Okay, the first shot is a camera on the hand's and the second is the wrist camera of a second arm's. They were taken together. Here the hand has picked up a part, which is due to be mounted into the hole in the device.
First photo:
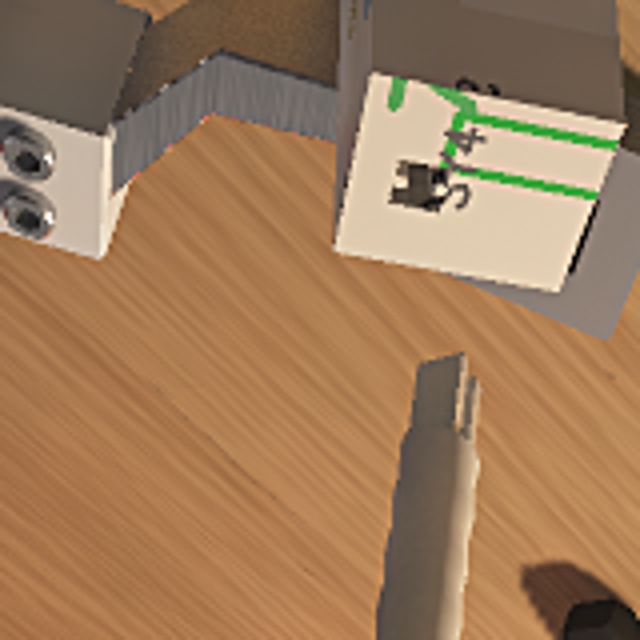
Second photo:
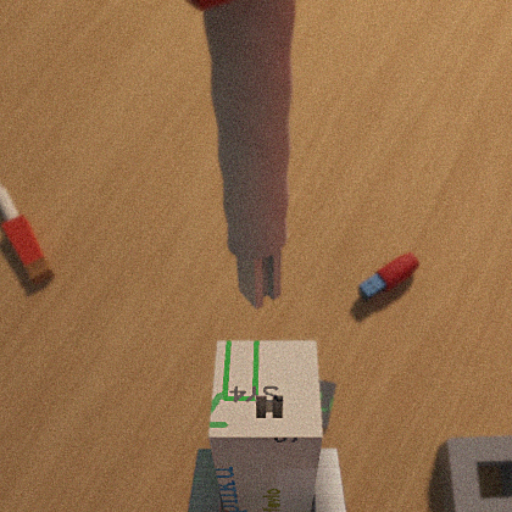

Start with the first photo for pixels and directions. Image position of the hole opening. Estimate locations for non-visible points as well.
(419, 186)
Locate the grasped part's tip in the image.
(450, 374)
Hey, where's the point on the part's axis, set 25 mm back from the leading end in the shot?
(420, 609)
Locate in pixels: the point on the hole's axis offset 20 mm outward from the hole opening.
(418, 351)
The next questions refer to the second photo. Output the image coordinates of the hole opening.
(269, 406)
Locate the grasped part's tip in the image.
(259, 294)
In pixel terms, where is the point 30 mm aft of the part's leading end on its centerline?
(250, 35)
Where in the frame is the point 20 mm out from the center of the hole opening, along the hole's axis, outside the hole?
(268, 323)
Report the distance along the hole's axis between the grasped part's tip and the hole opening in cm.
2.3 cm
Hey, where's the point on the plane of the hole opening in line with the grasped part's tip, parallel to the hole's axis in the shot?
(263, 395)
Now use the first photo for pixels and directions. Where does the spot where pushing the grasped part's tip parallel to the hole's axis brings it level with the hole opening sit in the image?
(448, 181)
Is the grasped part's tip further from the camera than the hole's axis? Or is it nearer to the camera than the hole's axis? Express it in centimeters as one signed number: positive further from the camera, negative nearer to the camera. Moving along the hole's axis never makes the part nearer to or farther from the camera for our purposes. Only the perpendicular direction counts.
-0.1
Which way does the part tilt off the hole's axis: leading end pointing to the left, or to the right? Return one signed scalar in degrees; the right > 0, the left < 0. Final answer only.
+6
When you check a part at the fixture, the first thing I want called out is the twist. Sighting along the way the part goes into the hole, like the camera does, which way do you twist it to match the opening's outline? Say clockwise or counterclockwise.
clockwise
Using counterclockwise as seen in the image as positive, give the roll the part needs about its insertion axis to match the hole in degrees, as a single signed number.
-36
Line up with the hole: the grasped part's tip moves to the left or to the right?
left
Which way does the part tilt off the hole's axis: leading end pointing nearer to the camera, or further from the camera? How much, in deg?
further, 1°
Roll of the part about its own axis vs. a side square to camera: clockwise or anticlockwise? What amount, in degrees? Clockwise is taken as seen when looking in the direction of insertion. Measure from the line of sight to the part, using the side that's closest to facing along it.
anticlockwise, 28°
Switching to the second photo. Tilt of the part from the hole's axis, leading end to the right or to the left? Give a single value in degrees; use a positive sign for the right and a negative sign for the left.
0
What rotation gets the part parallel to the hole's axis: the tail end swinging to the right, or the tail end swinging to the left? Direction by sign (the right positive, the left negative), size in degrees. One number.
0
